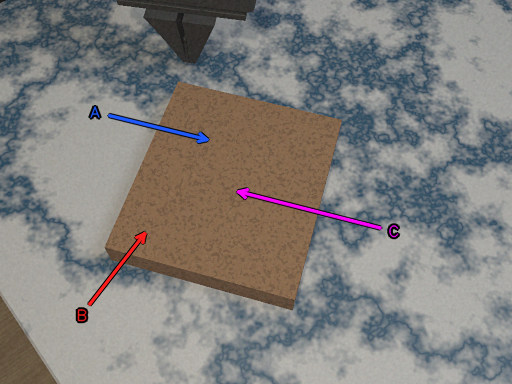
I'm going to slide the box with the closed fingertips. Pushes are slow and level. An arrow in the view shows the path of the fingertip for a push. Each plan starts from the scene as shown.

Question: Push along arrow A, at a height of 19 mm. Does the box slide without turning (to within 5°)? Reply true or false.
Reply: false

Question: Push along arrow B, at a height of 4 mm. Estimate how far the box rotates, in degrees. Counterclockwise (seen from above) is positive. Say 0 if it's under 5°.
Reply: -7
